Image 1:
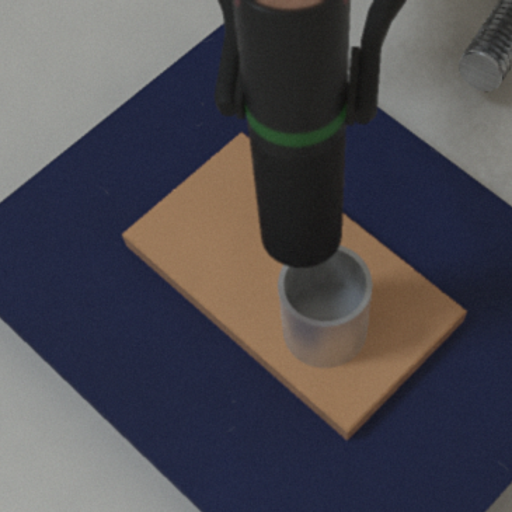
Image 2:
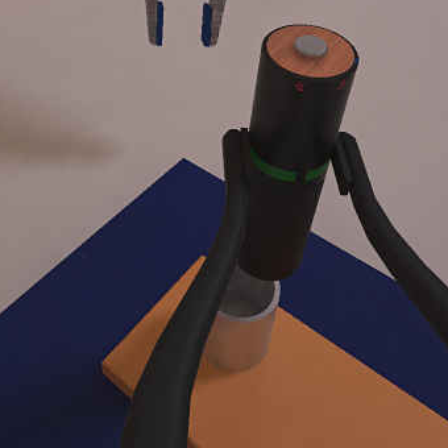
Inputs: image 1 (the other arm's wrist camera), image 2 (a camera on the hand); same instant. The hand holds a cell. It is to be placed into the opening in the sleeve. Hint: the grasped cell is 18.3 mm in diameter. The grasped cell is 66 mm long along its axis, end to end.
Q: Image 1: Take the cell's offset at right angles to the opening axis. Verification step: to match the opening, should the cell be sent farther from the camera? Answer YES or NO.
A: NO
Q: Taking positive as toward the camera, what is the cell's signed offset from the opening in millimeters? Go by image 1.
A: -3 mm
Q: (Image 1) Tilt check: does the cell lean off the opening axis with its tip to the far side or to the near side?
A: near side
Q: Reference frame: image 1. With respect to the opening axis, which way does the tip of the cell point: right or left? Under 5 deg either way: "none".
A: none
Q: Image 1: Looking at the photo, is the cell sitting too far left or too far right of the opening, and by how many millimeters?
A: Too far left, 5 mm
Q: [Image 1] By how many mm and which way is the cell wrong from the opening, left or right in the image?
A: 5 mm left
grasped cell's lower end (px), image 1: (301, 234)
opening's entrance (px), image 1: (325, 283)
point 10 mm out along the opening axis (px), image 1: (325, 262)
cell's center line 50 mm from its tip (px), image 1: (294, 51)
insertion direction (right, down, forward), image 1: [0.01, 0.32, 0.95]
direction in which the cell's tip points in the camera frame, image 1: [0.00, 0.39, 0.92]
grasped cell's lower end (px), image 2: (266, 250)
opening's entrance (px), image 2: (238, 284)
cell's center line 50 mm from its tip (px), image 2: (297, 108)
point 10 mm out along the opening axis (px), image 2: (242, 261)
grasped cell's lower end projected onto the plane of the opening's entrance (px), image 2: (259, 290)
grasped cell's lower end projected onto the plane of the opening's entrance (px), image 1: (303, 275)
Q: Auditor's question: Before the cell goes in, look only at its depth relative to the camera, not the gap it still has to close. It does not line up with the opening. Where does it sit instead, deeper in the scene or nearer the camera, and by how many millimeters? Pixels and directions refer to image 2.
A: Nearer the camera, 1 mm
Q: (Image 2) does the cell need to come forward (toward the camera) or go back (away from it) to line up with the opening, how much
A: back, 1 mm
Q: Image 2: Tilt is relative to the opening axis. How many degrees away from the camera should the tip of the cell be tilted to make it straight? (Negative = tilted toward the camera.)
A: -4°
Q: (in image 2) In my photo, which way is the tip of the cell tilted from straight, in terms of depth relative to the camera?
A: Away from the camera
